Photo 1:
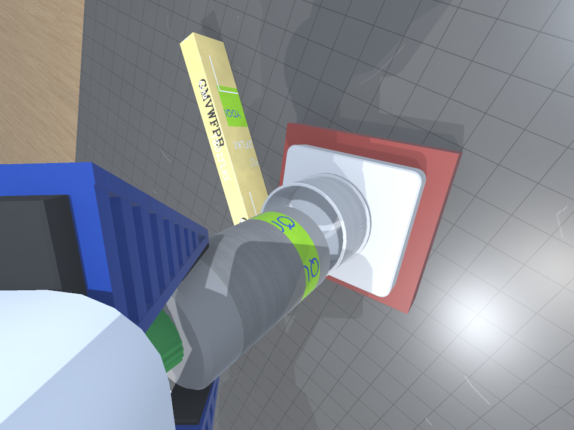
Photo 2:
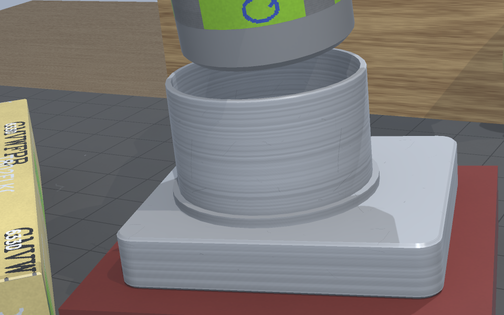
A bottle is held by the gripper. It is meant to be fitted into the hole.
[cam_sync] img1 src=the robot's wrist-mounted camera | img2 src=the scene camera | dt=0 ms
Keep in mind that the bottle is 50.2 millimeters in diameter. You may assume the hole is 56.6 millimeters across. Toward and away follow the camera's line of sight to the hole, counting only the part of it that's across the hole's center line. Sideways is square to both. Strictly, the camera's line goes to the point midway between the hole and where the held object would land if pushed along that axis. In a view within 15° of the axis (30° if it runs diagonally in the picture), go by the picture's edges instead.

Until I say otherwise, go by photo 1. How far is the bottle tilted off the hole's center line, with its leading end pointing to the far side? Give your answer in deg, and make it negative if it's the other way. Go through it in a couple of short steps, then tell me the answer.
Leading end at (292, 247)
50 mm back along its center line: (228, 289)
If it were straight, that would be at (232, 281)
The difference has a component of 7.5 px to the far side
At about 1.5 px/mm, that's 7.5 / 1.5 = 5.0 mm
Its back end leans asin(5.0 / 50) = 6° that way, so its leading end points to the near side
=> -6
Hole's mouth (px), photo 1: (298, 232)
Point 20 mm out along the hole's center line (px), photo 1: (279, 242)
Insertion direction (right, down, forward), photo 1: [0.54, -0.21, 0.81]
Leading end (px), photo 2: (268, 41)
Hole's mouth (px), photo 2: (265, 70)
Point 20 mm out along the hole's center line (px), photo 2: (258, 4)
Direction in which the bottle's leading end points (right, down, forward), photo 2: [0.16, 0.89, 0.43]
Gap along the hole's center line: 10.2 mm
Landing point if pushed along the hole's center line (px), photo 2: (271, 75)
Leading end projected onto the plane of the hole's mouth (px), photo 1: (301, 242)
